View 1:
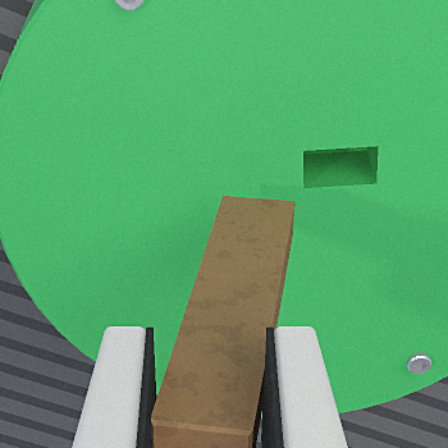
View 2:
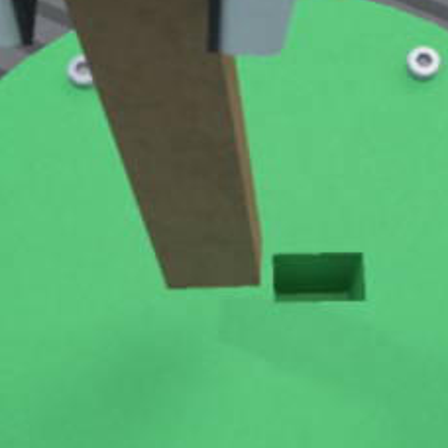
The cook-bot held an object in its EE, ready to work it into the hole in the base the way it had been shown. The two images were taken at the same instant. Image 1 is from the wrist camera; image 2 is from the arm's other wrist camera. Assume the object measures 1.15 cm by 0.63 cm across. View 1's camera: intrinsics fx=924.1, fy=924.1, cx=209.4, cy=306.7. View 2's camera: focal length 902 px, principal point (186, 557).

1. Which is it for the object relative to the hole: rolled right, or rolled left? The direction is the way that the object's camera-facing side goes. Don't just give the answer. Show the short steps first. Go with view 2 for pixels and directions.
Across its leading end, its midline runs from (173, 268) to (258, 265)
Matched to the hole, that would run from (173, 271) to (258, 262)
So it's rolled about 4° left
Answer: Left

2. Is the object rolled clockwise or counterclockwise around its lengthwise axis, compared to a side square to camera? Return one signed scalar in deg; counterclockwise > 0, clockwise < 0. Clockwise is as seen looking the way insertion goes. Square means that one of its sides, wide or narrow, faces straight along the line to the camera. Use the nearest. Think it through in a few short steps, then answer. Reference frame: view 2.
Across its leading end, its midline runs from (173, 268) to (258, 265)
Square to the camera, that would run from (173, 278) to (257, 255)
So it's rolled about 15° clockwise
Answer: -15

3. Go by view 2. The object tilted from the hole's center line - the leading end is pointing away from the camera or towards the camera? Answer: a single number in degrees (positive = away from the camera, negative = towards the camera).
-2

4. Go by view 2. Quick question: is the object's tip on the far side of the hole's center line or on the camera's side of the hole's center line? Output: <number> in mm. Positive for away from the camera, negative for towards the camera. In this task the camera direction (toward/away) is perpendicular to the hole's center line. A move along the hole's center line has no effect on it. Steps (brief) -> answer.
View 2: leading end at (215, 266), hole at (318, 277)
View 1: leading end at (258, 214), hole at (340, 167)
Let g be the gap along the axis, d the offset away from view 2's camera, and s the offset to the right in view 2
s ≈ -13.2 mm
In view 2 it looks -1.8 mm out along the axis: 0.48 g + 0.87 d + 0.1 s = -1.8
In view 1 it looks 4.1 mm out along the axis: 0.5 g - 0.8 d + 0.33 s = 4.1
Solving: g = 8.5 mm, d = -5.2 mm
Answer: -5.2
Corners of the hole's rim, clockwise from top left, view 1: (303, 150), (378, 146), (376, 183), (303, 188)
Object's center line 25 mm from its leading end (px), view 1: (237, 300)
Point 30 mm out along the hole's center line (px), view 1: (364, 273)
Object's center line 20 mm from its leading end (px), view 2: (188, 159)
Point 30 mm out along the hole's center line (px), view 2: (359, 132)
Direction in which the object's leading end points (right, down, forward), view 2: [0.17, 0.24, 0.96]
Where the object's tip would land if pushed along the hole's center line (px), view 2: (213, 299)
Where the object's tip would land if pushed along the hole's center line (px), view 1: (256, 187)
